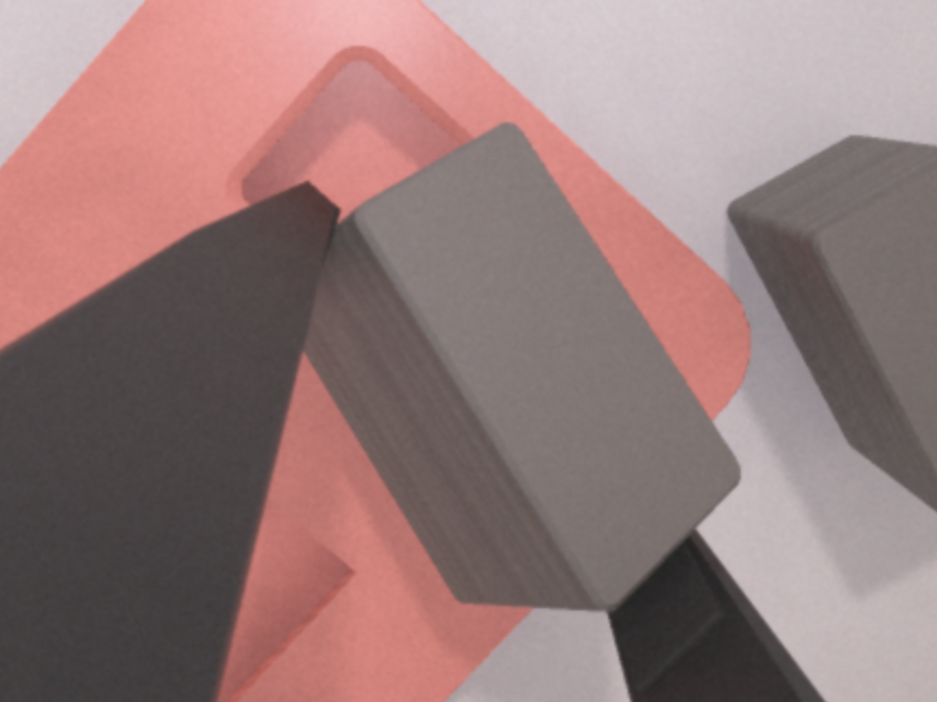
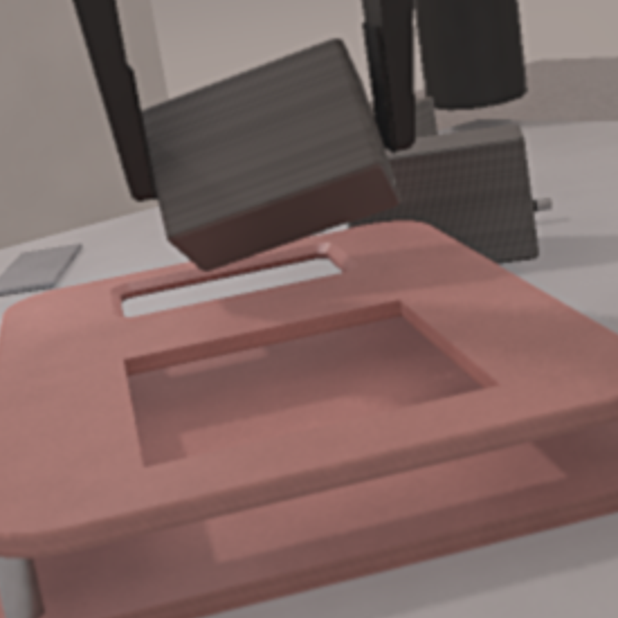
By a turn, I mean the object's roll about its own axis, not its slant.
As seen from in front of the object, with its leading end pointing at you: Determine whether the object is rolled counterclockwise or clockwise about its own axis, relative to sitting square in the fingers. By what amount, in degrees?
19° counterclockwise
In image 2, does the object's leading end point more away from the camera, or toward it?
toward
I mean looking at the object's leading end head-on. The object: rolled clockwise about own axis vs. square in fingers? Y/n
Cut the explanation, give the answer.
no
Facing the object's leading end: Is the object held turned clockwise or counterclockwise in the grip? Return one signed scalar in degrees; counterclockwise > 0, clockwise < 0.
19
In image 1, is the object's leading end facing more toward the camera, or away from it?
away
